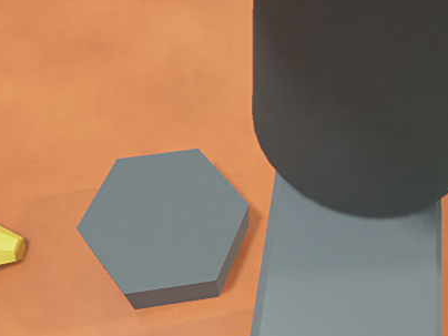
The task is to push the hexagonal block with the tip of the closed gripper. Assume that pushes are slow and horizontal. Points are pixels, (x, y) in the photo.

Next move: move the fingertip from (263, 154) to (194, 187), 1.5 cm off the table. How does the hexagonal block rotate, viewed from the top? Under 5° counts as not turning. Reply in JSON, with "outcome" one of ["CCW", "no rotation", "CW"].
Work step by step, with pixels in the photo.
In the photo, it goes mostly left.
The center of mass is at (167, 227).
The push's line passes above the center of mass.
Pushing left, above the center of mass, turns it counterclockwise.
Answer: {"outcome": "CCW"}
